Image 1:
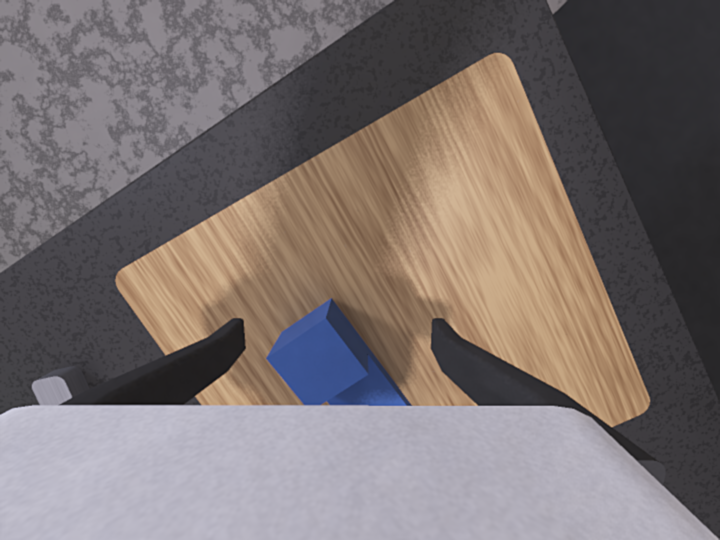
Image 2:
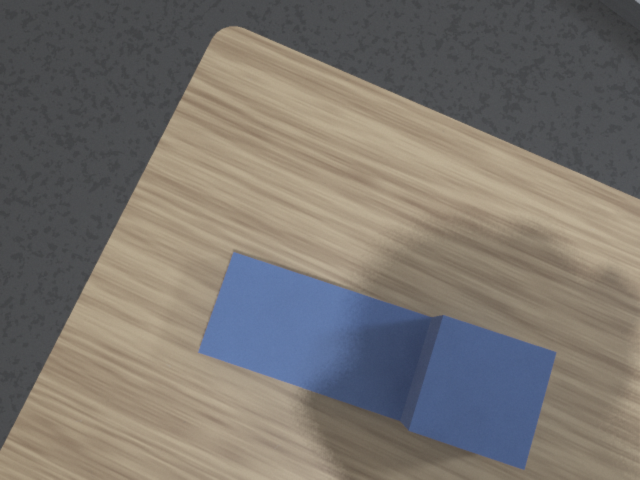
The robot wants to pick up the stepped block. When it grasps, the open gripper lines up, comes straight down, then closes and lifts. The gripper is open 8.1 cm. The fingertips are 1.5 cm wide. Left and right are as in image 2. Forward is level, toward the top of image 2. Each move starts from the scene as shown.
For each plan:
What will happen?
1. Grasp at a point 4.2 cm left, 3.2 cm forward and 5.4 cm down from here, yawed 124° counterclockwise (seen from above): A finger hits the stepped block on the way in.
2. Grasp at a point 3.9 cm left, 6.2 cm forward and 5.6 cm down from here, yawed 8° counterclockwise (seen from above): The fingers miss it, and close on air.
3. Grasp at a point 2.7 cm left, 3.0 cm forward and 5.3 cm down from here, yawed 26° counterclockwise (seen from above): It's held firmly, and lifts cleanly.
